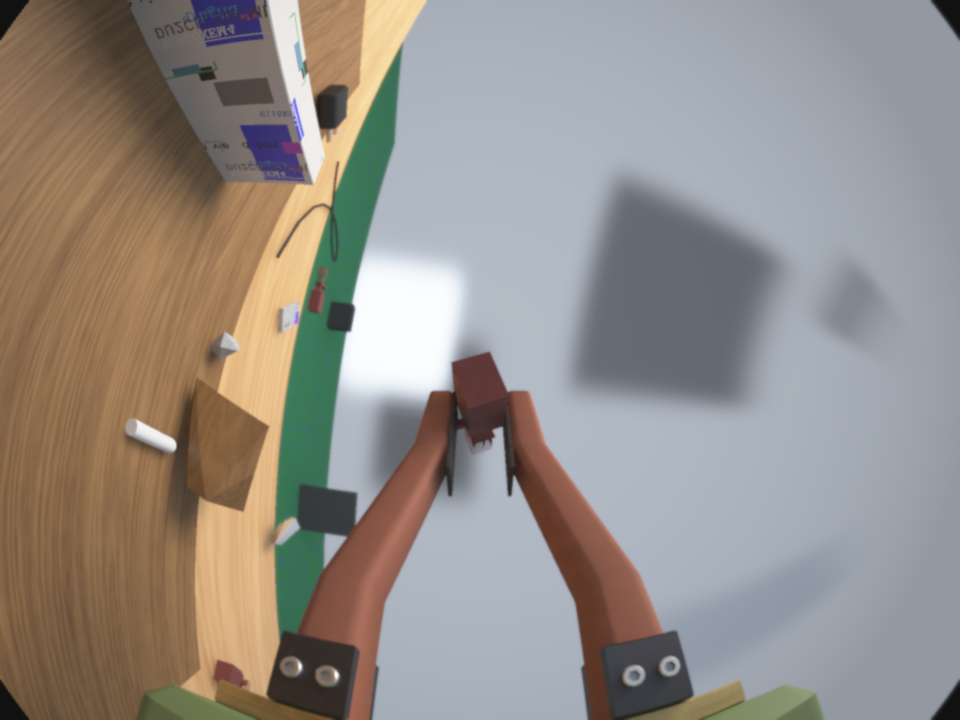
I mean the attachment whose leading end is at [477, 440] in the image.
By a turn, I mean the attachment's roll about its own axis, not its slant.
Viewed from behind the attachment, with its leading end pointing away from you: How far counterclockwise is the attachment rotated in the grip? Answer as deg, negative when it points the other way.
19.3
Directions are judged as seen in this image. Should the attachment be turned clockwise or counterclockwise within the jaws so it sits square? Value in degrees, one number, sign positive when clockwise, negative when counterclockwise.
19.3
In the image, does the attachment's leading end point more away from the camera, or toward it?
Away
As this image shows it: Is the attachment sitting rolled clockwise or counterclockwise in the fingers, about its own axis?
Counterclockwise
